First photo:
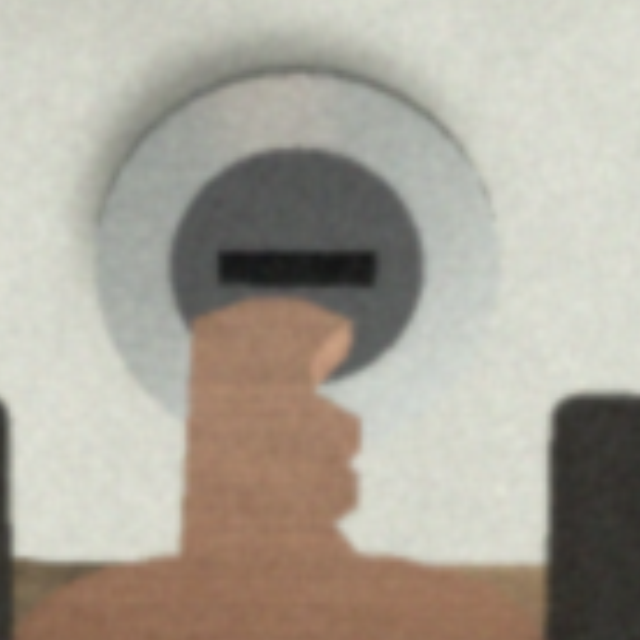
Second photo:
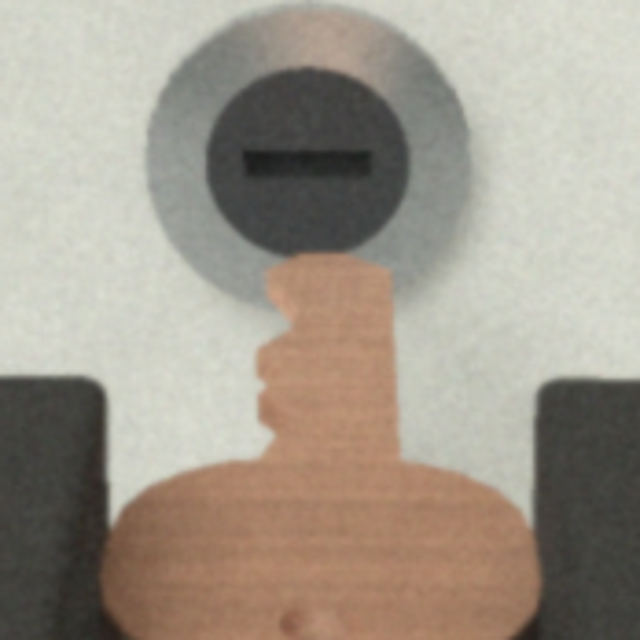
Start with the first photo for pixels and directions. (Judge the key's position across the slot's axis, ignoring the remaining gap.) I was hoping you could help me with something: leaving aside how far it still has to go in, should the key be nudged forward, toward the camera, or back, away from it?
back
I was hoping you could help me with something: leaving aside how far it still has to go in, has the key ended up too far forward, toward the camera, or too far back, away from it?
forward
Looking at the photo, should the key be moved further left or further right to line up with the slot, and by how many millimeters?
Further right, 1.2 mm
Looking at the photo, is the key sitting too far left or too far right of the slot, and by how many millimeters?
Too far left, 1.2 mm
